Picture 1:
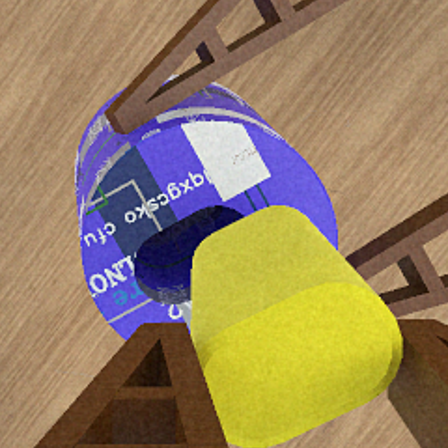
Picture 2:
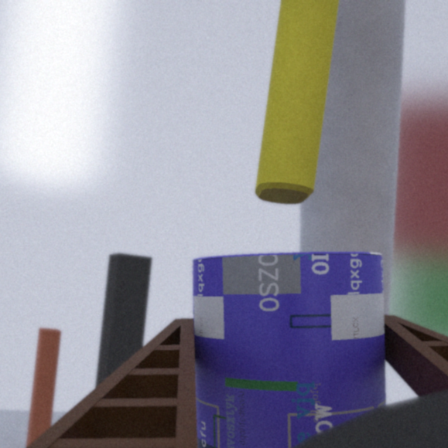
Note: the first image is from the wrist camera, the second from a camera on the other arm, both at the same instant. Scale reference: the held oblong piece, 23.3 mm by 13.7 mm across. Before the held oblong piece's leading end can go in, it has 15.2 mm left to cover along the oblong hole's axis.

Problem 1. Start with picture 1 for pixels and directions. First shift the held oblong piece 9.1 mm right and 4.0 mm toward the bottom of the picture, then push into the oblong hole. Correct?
No. That move goes the wrong way. Swing the held oblong piece's tail end 6 degrees right and 7 degrees toward the bottom of the picture, pivoting on its tip. Move the held oblong piece 9.1 mm left and 4.0 mm toward the bottom of the picture. Then guide it straight in.
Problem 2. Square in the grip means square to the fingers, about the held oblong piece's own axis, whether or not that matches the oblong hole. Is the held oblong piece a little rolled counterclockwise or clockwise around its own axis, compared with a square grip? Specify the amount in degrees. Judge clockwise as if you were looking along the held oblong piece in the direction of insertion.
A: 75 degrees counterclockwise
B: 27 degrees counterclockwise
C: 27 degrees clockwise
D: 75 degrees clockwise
B
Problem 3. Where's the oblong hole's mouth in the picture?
(194, 255)
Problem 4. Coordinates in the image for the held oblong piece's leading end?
(253, 254)
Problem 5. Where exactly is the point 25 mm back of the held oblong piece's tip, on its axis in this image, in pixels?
(260, 271)
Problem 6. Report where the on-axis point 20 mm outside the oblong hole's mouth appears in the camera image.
(205, 281)
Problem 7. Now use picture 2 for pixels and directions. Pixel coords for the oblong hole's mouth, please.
(282, 257)
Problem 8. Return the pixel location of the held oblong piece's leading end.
(282, 196)
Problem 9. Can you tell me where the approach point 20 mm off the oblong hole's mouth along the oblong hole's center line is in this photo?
(280, 184)
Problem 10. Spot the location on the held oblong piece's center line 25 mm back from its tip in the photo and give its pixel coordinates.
(295, 101)
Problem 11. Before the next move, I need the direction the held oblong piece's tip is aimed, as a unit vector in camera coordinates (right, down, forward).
[-0.14, 0.99, -0.03]
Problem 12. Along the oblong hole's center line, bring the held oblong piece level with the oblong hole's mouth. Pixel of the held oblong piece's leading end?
(283, 255)
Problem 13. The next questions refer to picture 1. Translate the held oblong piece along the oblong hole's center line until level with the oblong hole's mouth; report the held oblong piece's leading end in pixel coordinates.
(242, 235)
